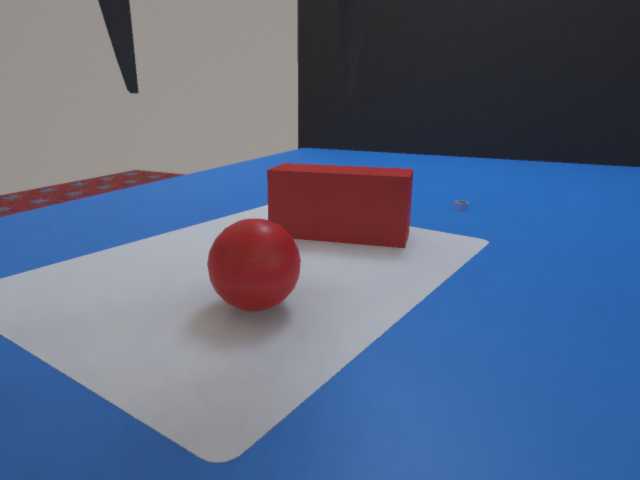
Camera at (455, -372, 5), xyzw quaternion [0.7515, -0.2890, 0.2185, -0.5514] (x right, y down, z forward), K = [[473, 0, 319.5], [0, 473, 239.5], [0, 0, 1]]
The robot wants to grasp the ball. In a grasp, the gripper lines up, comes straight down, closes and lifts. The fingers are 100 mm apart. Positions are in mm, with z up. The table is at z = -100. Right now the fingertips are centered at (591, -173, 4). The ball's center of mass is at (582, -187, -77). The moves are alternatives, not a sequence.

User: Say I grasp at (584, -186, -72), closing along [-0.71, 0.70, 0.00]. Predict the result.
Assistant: It's held firmly, and lifts cleanly.

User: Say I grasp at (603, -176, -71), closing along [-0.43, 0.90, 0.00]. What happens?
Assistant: A finger catches its edge, and pushes it aside.

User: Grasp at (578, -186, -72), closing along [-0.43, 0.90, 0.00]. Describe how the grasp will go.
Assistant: It's held firmly, and lifts cleanly.

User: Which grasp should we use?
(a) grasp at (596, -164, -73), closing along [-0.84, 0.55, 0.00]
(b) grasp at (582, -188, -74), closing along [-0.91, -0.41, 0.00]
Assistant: (b)

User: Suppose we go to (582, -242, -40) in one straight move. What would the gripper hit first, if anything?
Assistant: Nothing

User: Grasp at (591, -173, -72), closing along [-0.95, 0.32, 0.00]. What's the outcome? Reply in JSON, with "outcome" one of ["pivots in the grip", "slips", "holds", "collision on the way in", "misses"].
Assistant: {"outcome": "slips"}

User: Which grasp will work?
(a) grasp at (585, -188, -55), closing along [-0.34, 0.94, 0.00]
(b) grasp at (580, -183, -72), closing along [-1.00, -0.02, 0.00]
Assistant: (b)

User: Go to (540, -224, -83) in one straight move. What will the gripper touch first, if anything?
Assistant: Nothing
